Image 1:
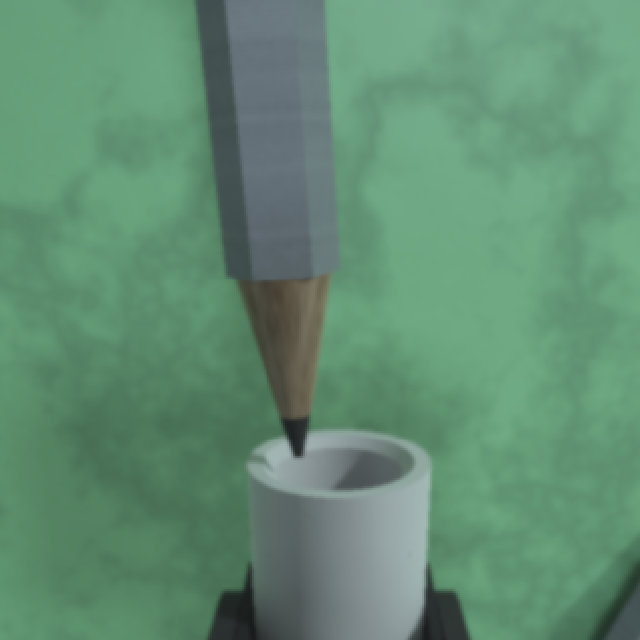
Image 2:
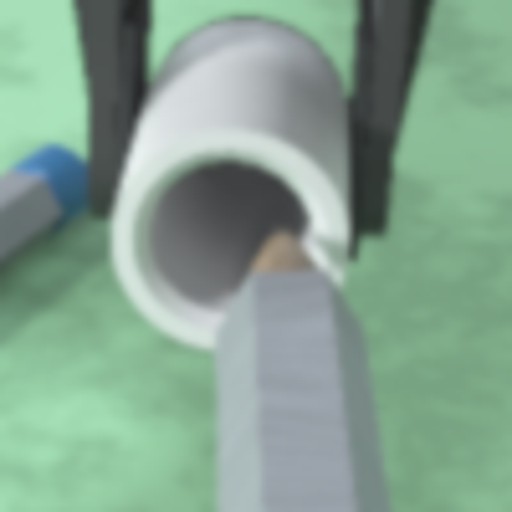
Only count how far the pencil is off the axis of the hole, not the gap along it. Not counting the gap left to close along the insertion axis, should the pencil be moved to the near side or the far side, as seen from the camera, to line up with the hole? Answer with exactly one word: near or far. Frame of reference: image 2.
far

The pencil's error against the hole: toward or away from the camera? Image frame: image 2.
Toward

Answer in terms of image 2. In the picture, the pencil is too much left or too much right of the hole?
Too much right

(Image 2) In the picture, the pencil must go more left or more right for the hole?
More left

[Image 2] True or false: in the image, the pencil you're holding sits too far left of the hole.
False

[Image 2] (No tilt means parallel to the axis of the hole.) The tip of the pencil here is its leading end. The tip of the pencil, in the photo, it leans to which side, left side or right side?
left

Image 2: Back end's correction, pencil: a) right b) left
b

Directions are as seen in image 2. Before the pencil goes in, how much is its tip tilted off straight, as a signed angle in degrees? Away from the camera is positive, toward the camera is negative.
-2°

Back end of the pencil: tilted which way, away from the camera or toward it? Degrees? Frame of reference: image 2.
Away from the camera, 2°
